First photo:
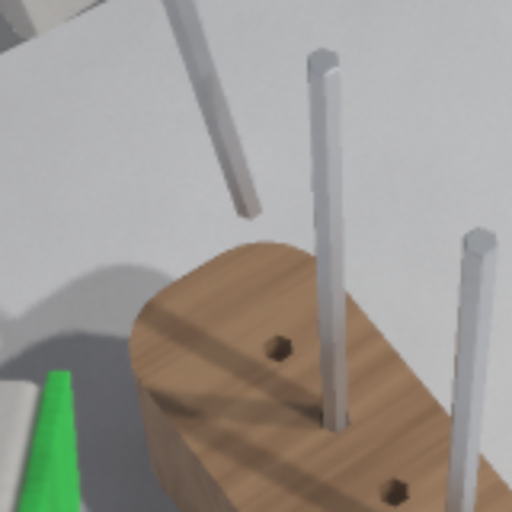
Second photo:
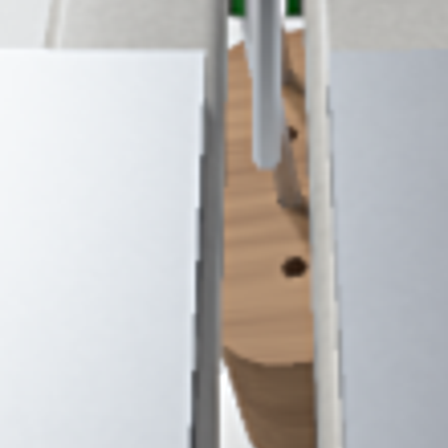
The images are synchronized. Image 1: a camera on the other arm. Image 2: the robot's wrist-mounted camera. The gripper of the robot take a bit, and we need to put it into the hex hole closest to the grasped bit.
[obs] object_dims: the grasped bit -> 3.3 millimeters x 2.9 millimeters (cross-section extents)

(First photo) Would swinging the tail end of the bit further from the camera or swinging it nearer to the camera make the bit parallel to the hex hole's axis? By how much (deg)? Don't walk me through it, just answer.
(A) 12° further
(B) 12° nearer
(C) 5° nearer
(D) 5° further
D

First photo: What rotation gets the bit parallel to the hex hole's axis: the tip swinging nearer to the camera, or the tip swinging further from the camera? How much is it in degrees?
5° nearer

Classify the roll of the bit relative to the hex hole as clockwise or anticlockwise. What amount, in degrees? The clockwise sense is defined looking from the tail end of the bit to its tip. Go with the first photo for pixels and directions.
Can't tell exactly from this view: probably between 18° clockwise and 14° anticlockwise. A closer look or another angle would help.

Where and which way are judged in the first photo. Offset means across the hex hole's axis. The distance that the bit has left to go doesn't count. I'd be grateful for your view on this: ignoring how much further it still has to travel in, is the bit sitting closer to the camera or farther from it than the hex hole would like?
farther

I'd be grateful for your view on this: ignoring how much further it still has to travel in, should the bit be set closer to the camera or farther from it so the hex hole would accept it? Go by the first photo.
closer

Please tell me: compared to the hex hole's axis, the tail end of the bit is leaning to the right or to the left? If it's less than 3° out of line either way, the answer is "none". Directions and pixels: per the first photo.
left

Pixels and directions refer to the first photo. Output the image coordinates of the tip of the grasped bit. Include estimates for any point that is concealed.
(250, 208)

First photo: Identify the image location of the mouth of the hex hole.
(278, 348)

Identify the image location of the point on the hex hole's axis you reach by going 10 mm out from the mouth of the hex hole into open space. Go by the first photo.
(275, 307)

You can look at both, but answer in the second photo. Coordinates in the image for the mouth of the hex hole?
(294, 267)

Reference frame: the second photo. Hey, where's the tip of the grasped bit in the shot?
(266, 160)

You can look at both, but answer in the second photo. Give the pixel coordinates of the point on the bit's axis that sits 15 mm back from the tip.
(266, 71)

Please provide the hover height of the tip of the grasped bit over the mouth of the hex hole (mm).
27.0

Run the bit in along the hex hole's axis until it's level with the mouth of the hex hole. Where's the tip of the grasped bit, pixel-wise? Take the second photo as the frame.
(295, 290)

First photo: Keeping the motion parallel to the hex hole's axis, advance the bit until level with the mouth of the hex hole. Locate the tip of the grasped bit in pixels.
(260, 326)
